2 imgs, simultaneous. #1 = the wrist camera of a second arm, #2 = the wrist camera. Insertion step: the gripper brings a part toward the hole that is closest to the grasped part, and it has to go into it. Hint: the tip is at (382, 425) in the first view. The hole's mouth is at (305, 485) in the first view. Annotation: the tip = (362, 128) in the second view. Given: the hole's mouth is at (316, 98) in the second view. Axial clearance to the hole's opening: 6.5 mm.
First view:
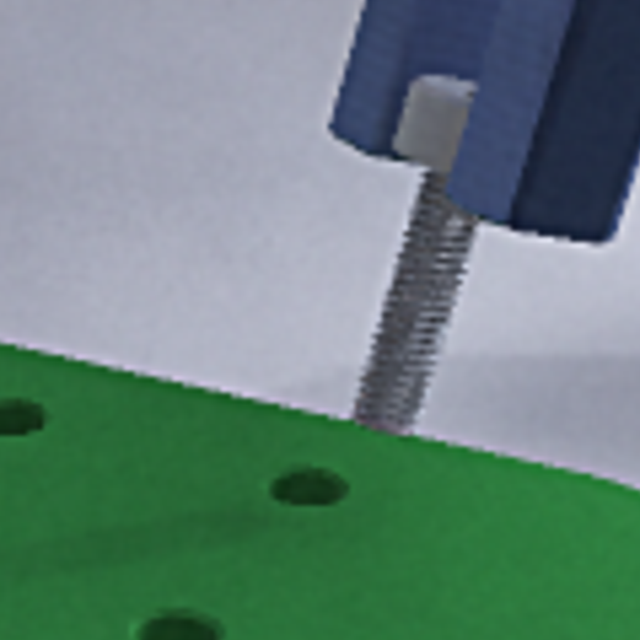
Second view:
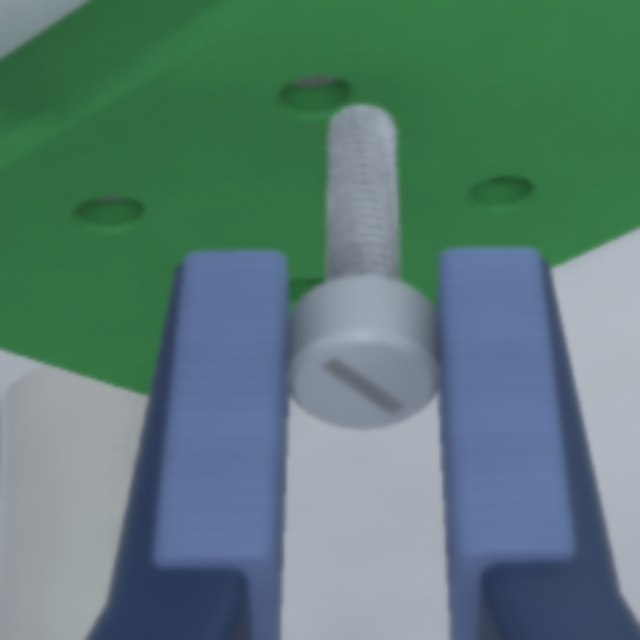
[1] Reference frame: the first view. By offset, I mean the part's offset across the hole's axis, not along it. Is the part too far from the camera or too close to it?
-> Too close to the camera, by 1 mm.
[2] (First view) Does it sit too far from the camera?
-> No.
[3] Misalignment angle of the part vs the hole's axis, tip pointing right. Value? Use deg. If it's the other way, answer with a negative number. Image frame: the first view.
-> -11
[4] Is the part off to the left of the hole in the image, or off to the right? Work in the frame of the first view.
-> It's off to the right.
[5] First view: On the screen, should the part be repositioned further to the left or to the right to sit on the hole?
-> It should be repositioned further to the left.
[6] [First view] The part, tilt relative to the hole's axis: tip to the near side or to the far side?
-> Near side
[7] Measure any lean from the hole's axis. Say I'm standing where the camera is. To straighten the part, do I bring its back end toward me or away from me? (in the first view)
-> Toward
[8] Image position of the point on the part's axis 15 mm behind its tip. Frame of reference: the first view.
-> (435, 250)
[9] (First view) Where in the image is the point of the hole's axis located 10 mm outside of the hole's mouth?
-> (315, 377)
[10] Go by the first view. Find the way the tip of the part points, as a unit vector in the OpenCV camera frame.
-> [-0.23, 0.88, 0.41]
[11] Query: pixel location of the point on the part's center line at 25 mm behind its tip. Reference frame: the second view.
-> (363, 356)
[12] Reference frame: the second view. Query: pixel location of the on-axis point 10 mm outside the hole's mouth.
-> (324, 194)
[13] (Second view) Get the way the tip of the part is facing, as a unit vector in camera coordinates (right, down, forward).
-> [-0.03, -0.61, 0.79]
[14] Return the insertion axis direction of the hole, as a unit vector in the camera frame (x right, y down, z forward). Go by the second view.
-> [-0.11, -0.80, 0.60]
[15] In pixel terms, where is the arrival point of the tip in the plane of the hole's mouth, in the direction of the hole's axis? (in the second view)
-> (355, 66)
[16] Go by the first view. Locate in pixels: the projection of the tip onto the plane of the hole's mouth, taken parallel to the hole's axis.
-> (375, 495)
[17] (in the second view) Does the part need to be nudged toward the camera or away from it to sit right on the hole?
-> Away from it
